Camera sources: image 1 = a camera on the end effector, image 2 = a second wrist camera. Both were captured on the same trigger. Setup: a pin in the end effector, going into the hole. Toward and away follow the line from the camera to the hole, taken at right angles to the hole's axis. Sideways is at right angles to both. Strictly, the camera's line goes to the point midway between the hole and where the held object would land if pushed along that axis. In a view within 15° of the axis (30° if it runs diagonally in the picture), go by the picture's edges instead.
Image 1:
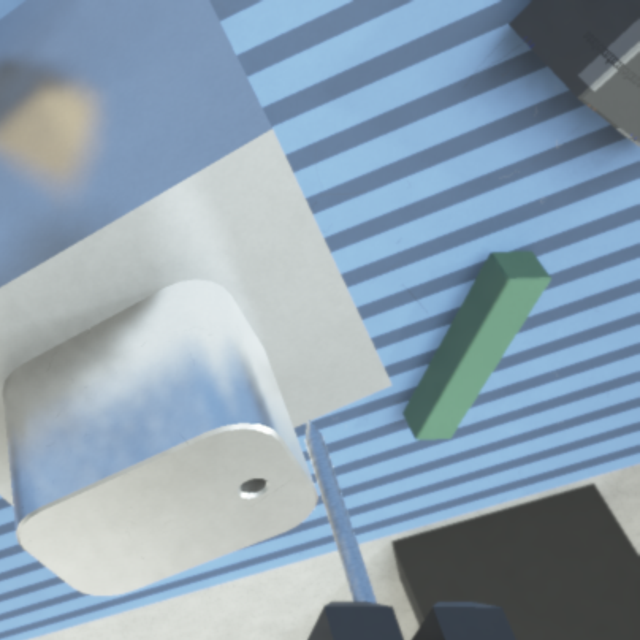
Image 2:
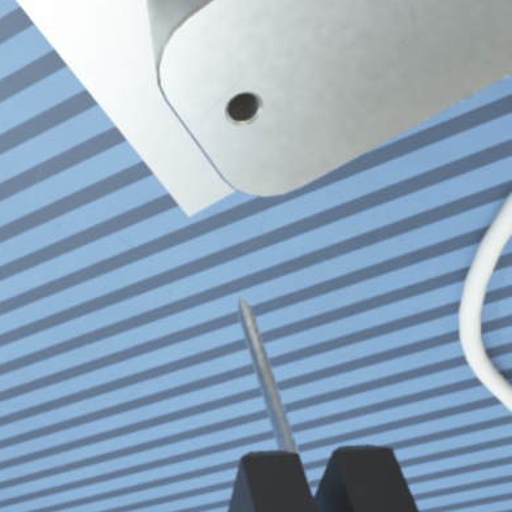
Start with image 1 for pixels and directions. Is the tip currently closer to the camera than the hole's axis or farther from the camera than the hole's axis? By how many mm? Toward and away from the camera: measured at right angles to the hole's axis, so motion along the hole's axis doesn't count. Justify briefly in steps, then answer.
Image 1: tip at (308, 420), hole at (253, 488)
Image 2: tip at (240, 297), hole at (243, 109)
Let g be the gap along the axis, d the offset away from image 1's camera, and s the offset to the right in image 1
s ≈ 10.1 mm
In image 1 it looks -6.4 mm out along the axis: 0.82 g + 0.57 d - 0.02 s = -6.4
In image 2 it looks 26.9 mm out along the axis: 0.5 g - 0.86 d + 0.07 s = 26.9
Solving: g = 9.7 mm, d = -24.8 mm
Answer: closer, 24.8 mm
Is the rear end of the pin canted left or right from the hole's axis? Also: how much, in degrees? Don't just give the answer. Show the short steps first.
Tip at (308, 420)
20 mm back along its center line: (347, 544)
If it were straight, that would be at (358, 549)
The difference has a component of 9.6 px left
At about 9.26 px/mm, that's 9.6 / 9.26 = 1.0 mm
Its rear end leans asin(1.0 / 20) = 3° that way, so its tip points right
Answer: left, 3°
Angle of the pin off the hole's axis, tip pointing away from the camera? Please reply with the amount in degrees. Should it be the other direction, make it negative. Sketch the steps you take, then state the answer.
If it were straight, the pin would be seen about 52° from end-on
It's seen about 48° from end-on
Its rear end leans 52 - 48 = 4° closer to the camera, so its tip points farther from the camera
Answer: 4
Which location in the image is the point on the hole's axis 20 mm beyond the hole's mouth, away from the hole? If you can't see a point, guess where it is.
(287, 596)
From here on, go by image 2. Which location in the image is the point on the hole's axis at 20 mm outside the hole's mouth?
(267, 190)
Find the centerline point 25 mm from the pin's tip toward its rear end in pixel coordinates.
(281, 429)
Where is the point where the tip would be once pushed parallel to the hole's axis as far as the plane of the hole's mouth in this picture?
(232, 258)
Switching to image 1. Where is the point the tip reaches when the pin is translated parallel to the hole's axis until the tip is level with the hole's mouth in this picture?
(288, 368)
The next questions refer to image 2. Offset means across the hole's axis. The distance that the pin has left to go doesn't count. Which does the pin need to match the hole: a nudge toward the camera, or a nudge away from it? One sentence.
It needs a nudge toward the camera.
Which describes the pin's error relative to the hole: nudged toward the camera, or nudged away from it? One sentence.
It's nudged away from the camera.
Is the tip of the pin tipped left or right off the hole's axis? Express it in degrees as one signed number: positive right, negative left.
-4
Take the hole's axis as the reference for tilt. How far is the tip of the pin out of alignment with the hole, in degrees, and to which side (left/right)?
4 degrees, left
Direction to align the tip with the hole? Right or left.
right
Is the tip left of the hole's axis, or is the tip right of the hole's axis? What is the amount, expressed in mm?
left, 6.7 mm
